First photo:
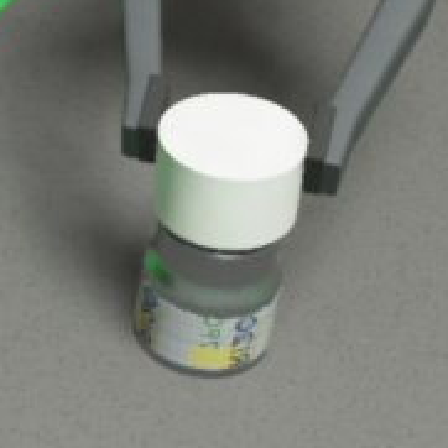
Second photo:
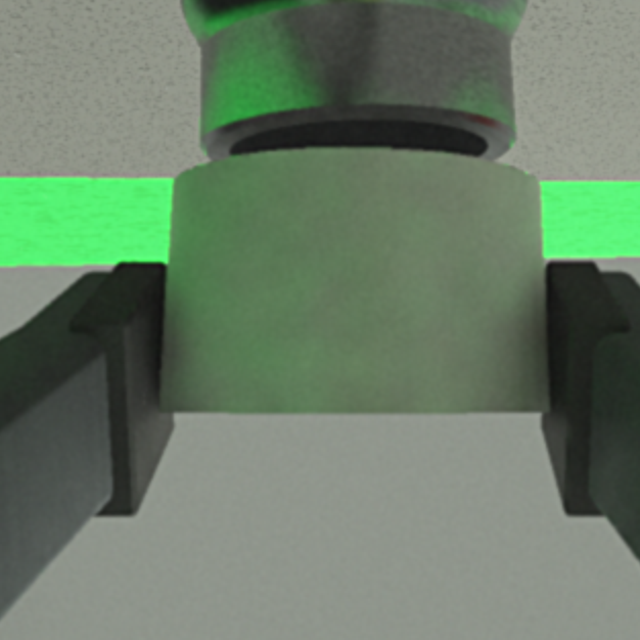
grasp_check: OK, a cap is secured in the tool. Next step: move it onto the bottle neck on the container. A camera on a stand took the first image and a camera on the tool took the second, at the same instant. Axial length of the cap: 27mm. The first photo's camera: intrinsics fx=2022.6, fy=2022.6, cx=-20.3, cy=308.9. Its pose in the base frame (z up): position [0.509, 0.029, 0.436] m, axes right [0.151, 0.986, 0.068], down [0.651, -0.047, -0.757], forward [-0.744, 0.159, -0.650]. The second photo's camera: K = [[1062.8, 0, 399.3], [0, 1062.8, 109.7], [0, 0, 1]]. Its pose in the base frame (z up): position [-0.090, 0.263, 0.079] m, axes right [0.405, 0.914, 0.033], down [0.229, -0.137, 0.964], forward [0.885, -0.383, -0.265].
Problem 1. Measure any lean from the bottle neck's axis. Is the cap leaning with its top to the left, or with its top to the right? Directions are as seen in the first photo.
Top to the left
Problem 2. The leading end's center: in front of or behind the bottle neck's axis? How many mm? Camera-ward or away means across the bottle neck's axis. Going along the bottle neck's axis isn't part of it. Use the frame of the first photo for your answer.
behind, 0.1 mm
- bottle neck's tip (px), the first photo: (222, 217)
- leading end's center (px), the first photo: (223, 205)
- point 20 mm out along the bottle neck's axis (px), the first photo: (231, 166)
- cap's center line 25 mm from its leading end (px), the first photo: (232, 139)
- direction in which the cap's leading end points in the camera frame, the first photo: [-0.04, 0.76, 0.64]
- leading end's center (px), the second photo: (358, 189)
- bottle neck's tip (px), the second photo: (359, 152)
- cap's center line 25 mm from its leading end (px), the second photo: (355, 397)
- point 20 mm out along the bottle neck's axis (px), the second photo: (363, 314)
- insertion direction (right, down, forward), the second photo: [-0.03, -0.96, 0.26]
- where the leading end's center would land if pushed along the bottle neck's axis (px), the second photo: (357, 152)
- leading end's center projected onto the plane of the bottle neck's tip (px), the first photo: (221, 216)
